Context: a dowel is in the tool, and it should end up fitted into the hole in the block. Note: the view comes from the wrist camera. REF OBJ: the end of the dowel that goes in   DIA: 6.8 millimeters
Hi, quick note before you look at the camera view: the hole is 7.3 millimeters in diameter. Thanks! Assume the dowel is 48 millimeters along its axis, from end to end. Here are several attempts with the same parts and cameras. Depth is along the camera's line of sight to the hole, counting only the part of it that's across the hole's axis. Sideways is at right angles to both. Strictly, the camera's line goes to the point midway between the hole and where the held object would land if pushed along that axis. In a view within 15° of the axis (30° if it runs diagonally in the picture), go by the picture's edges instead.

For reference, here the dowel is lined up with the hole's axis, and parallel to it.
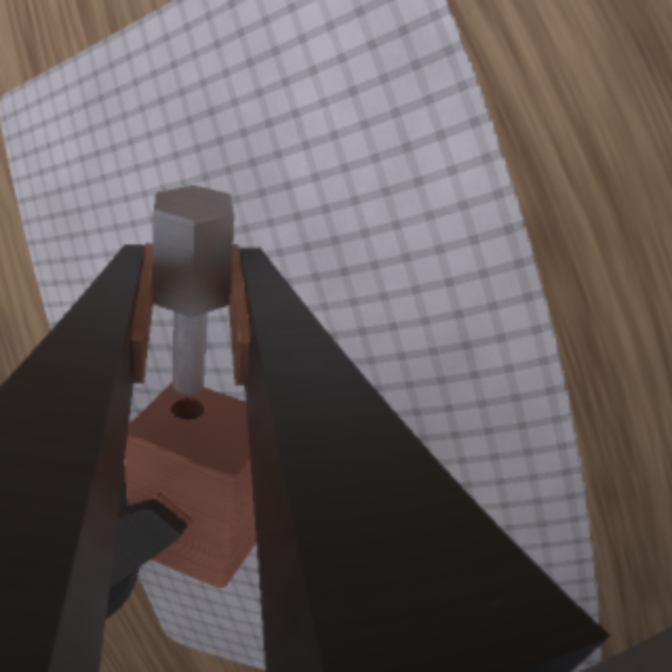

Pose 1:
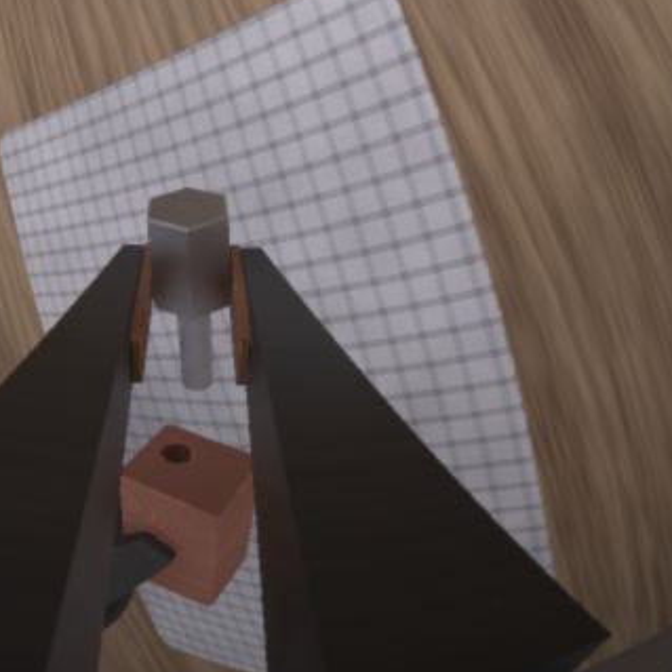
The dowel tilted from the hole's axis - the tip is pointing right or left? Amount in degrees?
4° right

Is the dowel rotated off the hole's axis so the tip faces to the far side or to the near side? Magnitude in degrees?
3° to the far side

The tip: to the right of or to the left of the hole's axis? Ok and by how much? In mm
4.3 mm right

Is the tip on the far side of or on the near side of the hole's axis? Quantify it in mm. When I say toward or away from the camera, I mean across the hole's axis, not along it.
3.1 mm to the near side
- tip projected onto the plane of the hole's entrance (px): (194, 461)

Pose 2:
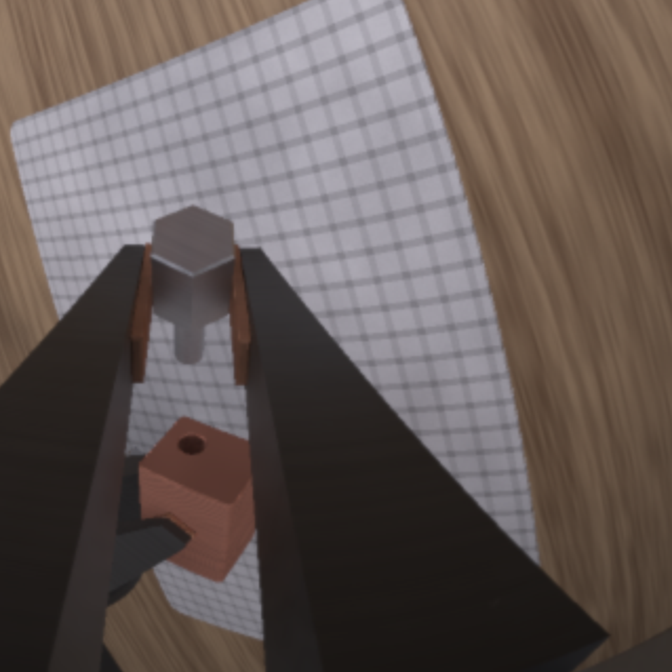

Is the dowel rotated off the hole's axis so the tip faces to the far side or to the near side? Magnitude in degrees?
19° to the far side

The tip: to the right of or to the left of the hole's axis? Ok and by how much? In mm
1.6 mm left

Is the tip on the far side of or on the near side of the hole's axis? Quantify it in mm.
0.1 mm to the far side
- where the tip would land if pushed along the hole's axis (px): (185, 443)

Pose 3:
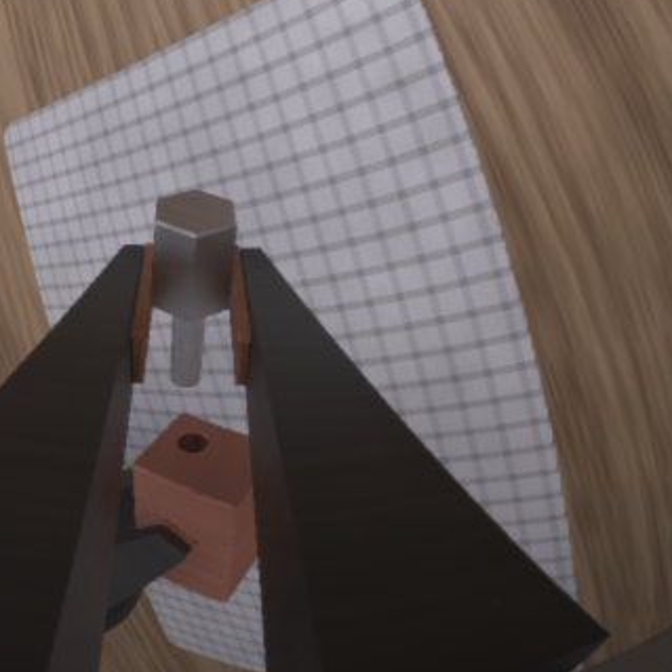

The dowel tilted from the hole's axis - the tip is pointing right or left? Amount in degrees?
1° left

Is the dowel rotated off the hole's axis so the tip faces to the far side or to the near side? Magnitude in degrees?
6° to the far side

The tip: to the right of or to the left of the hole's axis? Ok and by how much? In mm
2.1 mm left

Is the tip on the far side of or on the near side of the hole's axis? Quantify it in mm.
0.2 mm to the far side
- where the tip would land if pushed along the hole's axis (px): (183, 440)

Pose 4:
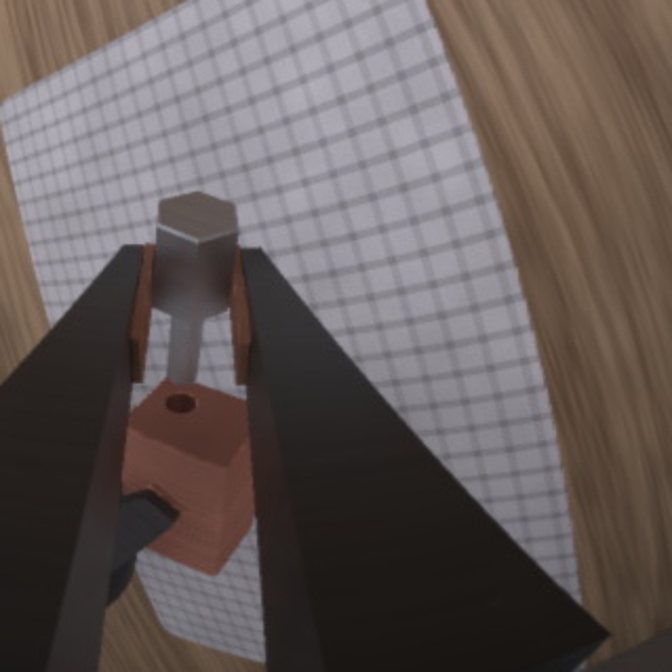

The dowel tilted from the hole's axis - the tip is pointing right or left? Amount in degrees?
3° left

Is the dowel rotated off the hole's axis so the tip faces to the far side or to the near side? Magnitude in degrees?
9° to the far side

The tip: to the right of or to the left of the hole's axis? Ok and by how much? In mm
0.1 mm right

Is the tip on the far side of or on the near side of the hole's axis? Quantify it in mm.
2.0 mm to the near side
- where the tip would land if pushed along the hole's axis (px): (181, 407)

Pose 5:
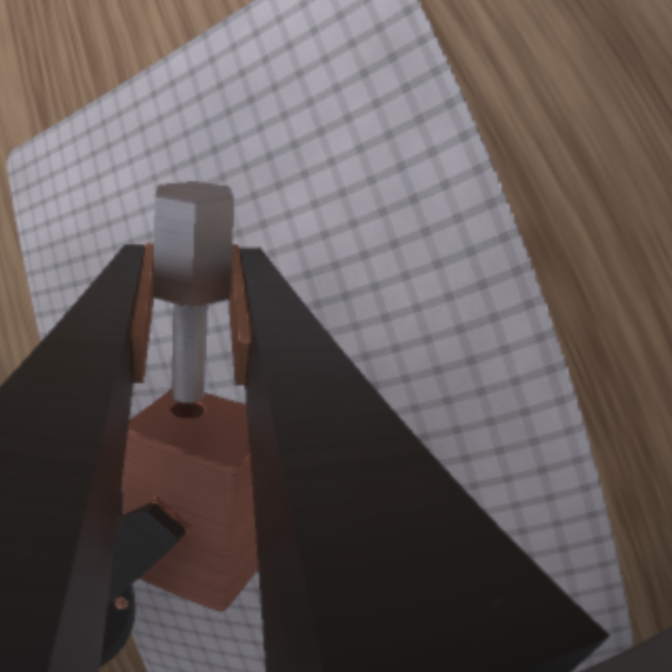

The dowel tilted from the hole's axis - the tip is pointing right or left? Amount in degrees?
0°

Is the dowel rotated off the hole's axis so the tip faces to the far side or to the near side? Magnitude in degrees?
0°

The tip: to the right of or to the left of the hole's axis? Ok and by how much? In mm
0.1 mm left

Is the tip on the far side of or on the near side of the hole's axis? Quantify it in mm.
5.1 mm to the near side
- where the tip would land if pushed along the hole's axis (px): (186, 421)

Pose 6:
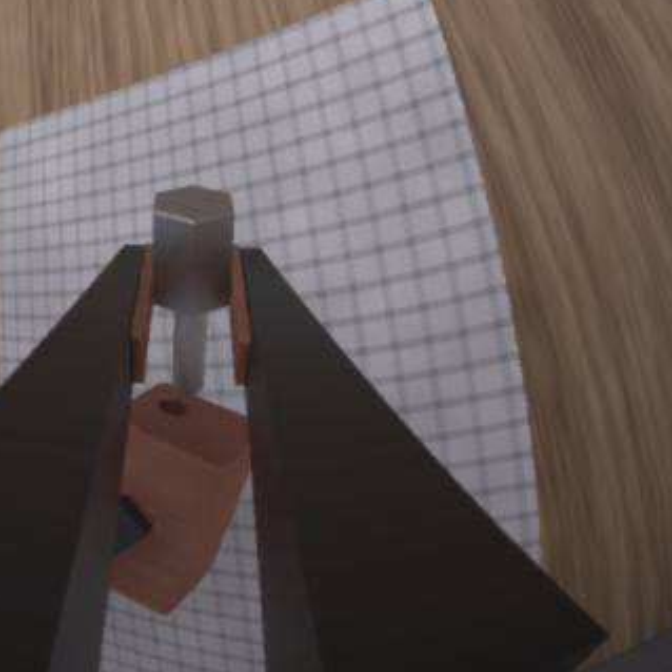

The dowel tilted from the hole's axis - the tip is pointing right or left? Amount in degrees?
10° right

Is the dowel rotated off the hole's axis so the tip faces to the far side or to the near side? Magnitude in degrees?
14° to the far side

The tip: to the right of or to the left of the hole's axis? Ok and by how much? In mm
1.8 mm right
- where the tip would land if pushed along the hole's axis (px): (182, 407)

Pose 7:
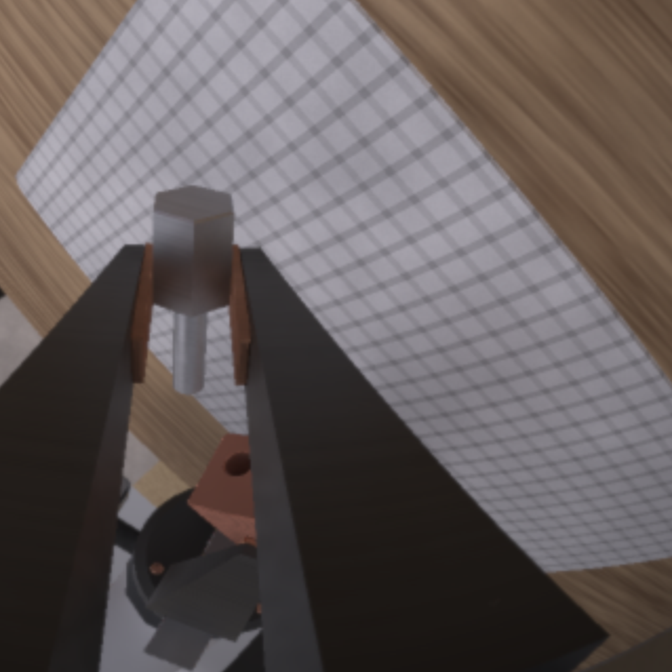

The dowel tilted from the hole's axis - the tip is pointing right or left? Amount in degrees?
27° left

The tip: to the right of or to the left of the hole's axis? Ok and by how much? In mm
2.8 mm right

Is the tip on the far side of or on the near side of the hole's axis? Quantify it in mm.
3.5 mm to the far side
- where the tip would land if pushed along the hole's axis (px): (240, 449)
